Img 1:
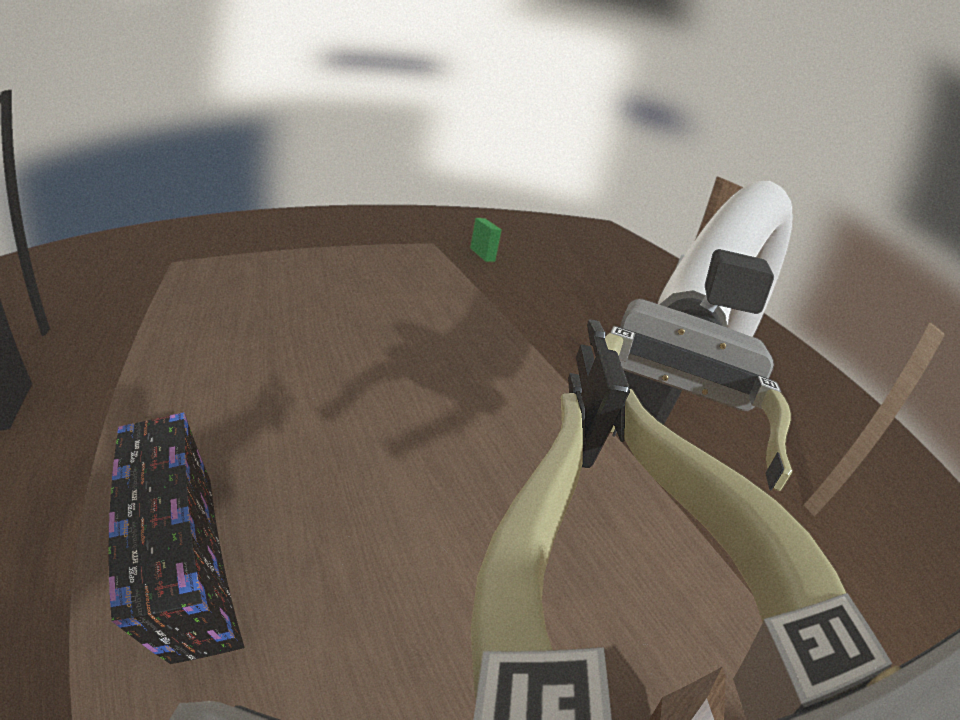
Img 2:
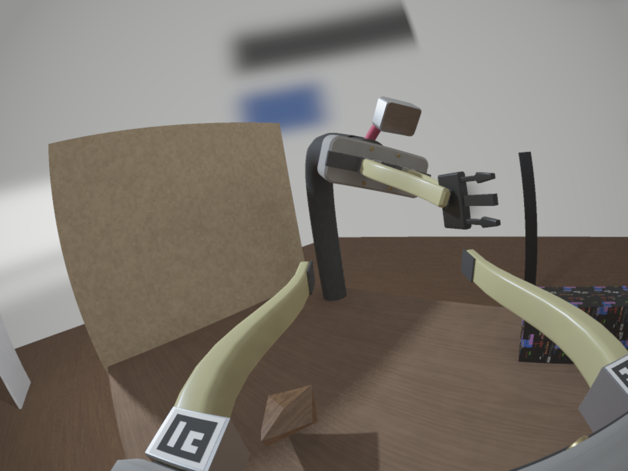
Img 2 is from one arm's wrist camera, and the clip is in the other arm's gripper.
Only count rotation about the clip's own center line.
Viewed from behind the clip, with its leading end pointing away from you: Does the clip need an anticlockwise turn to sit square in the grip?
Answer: yes
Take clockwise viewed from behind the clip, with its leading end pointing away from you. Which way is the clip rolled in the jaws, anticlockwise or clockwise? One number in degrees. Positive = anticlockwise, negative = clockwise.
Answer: -18
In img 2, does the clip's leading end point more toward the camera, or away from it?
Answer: toward
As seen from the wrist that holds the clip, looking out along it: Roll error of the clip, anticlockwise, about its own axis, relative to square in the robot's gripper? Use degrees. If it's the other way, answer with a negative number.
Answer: -18
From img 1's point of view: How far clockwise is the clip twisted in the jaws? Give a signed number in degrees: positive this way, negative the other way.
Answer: 18
